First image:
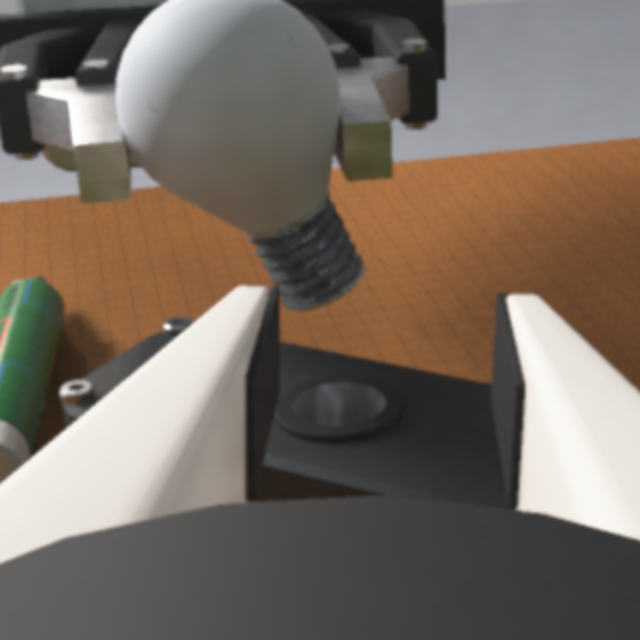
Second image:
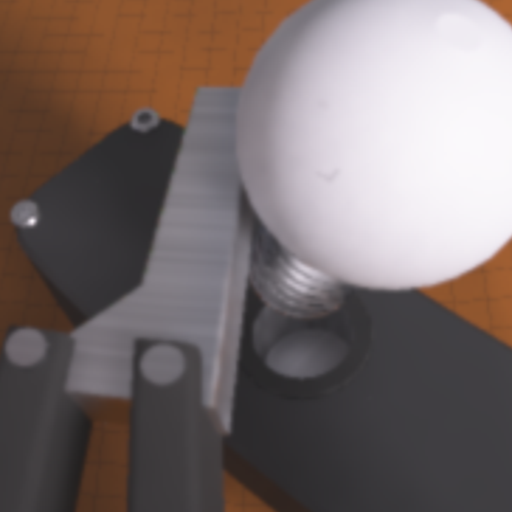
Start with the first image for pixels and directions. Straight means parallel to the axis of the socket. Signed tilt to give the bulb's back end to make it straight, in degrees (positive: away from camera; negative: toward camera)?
+2°
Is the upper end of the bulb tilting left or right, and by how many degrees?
Left, 22 degrees
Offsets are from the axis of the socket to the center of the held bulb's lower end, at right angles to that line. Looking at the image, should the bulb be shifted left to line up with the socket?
No
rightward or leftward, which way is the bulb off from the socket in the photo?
leftward
